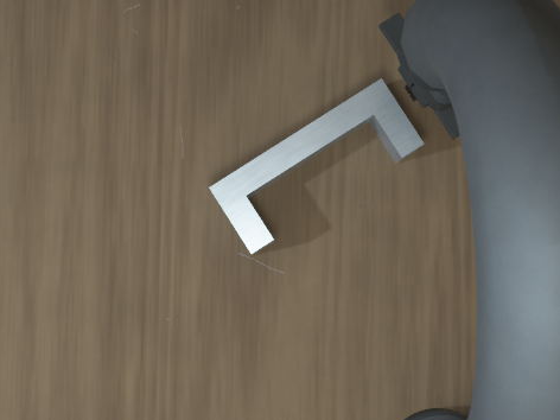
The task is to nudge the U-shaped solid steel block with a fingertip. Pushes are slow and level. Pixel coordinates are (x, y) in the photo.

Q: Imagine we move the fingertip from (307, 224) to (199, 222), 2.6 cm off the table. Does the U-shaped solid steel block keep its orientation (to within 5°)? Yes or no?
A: No
